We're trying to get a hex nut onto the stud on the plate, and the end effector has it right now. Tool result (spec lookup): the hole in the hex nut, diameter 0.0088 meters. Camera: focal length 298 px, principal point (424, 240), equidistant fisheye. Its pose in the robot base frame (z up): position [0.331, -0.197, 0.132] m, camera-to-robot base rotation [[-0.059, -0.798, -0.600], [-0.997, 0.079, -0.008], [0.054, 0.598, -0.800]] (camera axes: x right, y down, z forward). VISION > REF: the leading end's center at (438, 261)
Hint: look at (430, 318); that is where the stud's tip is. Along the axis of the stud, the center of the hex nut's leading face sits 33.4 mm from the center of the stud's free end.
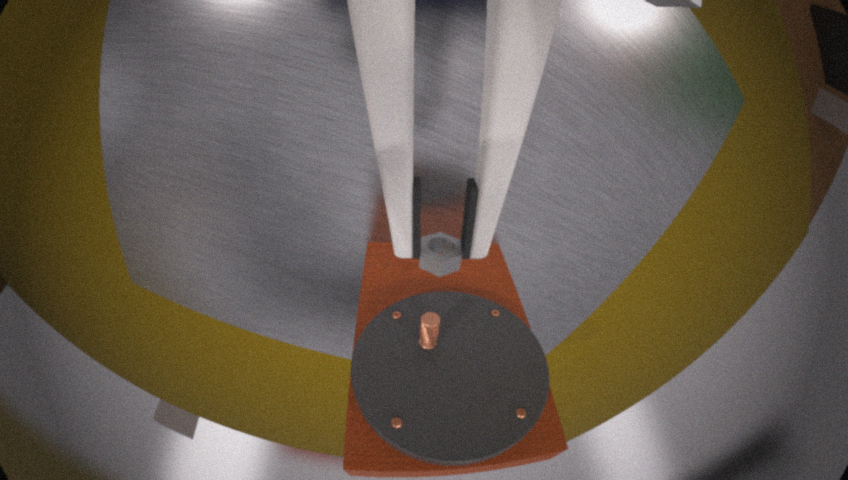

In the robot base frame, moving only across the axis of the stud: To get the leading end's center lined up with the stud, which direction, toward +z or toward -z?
-z
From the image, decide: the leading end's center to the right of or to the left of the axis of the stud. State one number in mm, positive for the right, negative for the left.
0.4
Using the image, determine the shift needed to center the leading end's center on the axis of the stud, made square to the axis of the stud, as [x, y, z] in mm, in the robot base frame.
[0.0, 0.0, -2.7]
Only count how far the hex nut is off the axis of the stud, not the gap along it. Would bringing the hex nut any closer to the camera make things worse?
Yes
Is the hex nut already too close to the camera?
Yes
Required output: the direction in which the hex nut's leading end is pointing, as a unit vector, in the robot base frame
[-0.99, 0.15, -0.01]
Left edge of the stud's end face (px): (421, 317)
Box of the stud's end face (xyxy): [421, 311, 440, 326]
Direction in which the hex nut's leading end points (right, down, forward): [-0.09, 0.80, 0.60]
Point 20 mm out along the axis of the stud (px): (434, 284)
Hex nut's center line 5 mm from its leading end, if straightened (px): (439, 250)
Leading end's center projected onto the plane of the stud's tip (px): (431, 324)
